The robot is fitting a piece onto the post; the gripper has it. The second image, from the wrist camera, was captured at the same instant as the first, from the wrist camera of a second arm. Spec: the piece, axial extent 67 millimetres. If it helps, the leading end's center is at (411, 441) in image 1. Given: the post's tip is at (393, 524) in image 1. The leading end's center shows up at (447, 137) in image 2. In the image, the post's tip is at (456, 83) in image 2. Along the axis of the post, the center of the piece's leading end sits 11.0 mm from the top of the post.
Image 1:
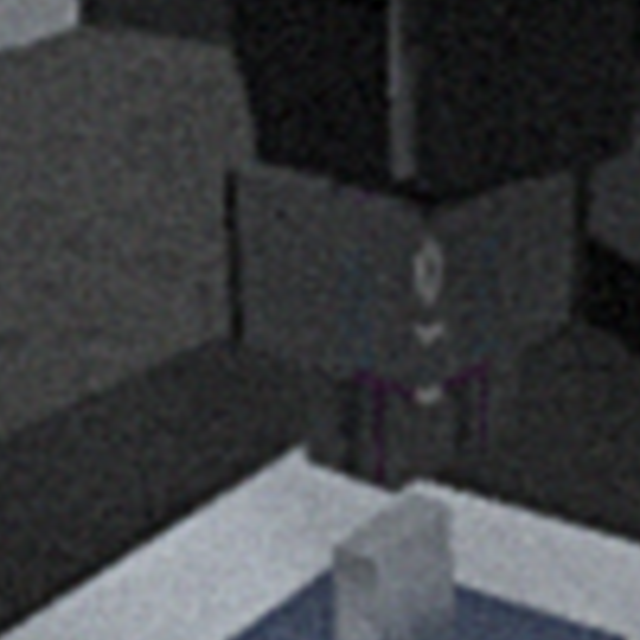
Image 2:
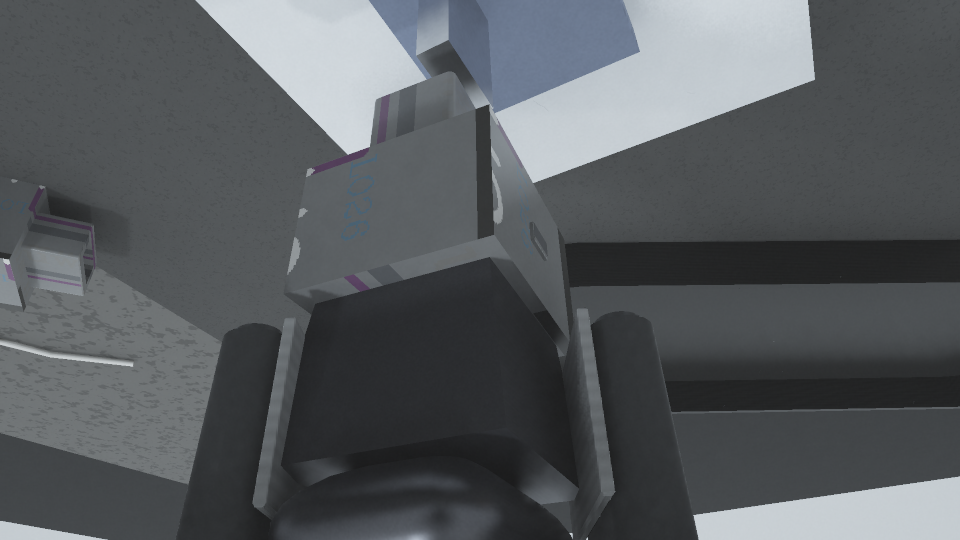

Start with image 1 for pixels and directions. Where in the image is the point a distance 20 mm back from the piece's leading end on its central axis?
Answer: (411, 277)
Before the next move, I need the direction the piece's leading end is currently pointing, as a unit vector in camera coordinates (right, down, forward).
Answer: [0.05, 0.91, 0.40]
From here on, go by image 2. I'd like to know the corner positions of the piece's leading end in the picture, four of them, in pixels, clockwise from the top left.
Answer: (372, 99), (453, 68), (512, 170), (442, 192)
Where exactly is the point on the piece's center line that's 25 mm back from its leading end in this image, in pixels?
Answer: (444, 266)
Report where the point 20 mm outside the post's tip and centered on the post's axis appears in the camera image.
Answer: (457, 170)
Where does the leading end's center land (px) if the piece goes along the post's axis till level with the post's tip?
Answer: (447, 91)
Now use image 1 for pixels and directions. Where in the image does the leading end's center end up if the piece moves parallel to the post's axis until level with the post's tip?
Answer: (413, 527)
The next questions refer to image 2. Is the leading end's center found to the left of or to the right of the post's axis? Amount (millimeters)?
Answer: 2 mm left
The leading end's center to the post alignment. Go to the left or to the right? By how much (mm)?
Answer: 2 mm right
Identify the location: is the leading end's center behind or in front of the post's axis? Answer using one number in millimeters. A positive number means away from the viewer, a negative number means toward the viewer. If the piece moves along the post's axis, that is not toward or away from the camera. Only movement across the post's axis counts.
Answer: +2
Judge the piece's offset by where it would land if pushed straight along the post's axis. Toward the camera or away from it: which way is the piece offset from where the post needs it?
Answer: Away
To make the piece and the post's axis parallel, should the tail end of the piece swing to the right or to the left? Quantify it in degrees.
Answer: 1 degree right
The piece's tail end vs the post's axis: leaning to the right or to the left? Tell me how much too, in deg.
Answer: 1 degree left
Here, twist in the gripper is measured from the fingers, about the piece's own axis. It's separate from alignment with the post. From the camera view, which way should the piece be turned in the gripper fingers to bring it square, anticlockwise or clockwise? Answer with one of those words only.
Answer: clockwise
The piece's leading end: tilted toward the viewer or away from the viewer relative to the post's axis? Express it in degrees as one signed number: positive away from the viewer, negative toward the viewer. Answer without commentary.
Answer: 0
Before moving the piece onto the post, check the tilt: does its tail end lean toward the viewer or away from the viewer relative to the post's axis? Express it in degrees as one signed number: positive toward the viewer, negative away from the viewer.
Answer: 0
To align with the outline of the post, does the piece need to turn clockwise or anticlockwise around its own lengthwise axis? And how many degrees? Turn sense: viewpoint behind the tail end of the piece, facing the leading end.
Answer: 4 degrees anticlockwise
